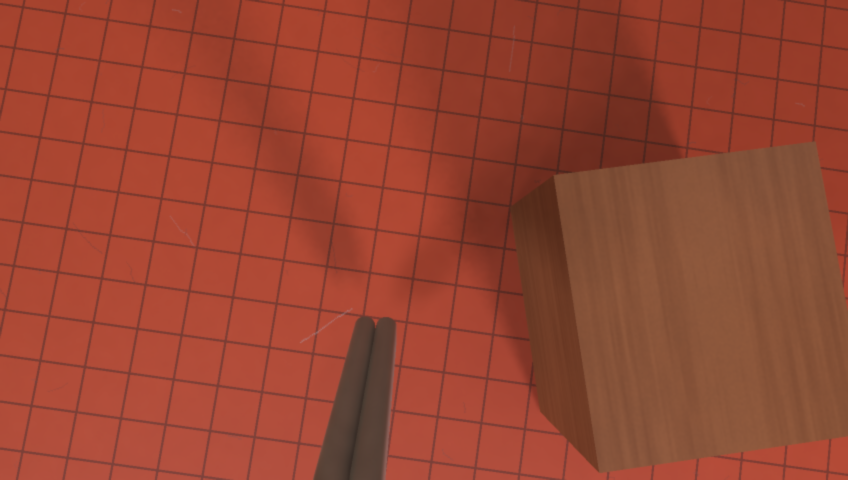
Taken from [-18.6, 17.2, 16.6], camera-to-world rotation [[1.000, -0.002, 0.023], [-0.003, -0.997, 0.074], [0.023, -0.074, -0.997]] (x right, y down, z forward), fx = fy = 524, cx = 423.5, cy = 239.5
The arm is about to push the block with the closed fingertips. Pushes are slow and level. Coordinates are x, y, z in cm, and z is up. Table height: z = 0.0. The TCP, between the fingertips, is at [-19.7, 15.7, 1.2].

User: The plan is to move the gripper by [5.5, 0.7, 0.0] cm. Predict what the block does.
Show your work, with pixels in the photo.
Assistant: The push goes from [376, 332] to [562, 307].
In the photo, it goes mostly right.
The center of mass is at [655, 298]. Projected to the push's height, it's at [633, 296].
The push's line passes through the center of mass.
Pushing right, through the center of mass, slides it with almost no turn.
Answer: It slides along with almost no turn.
